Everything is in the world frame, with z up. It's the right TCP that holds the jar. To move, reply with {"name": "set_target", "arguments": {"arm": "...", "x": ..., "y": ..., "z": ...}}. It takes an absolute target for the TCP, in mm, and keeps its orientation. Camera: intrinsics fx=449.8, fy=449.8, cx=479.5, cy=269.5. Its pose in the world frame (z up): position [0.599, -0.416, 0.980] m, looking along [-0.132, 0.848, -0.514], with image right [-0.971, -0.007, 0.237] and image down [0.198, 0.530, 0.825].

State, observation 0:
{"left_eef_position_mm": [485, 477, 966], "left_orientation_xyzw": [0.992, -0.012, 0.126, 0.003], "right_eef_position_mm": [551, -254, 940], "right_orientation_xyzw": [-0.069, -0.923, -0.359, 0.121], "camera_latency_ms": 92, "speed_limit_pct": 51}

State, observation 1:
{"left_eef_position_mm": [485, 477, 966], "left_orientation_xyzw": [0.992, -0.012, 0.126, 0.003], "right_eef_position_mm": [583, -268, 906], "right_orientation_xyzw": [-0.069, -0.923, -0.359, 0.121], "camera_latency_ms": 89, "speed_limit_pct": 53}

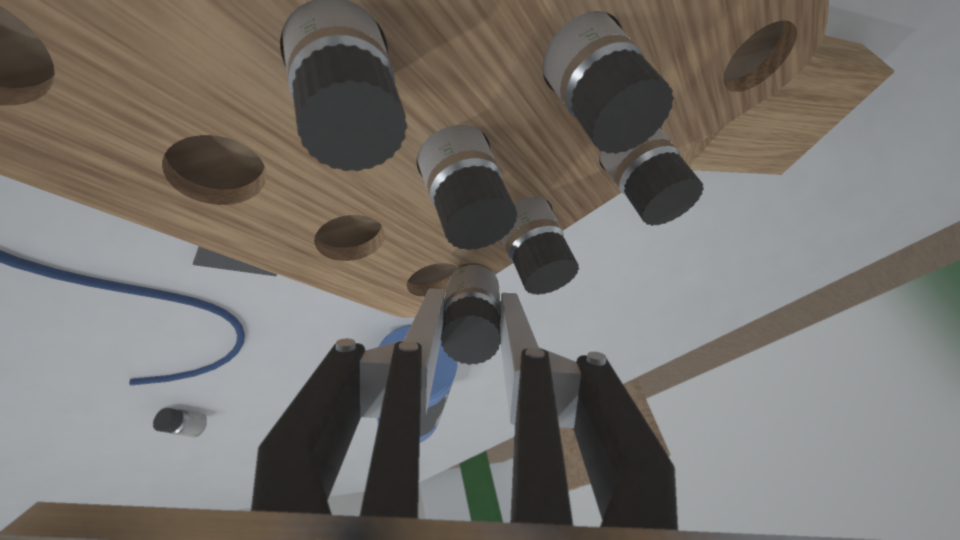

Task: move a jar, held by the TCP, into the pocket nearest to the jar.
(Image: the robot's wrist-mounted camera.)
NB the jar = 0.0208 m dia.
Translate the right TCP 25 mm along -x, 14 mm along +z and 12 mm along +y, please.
{"name": "set_target", "arguments": {"arm": "right", "x": 558, "y": -256, "z": 920}}

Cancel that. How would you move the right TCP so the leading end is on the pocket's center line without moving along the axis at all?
{"name": "set_target", "arguments": {"arm": "right", "x": 598, "y": -270, "z": 907}}
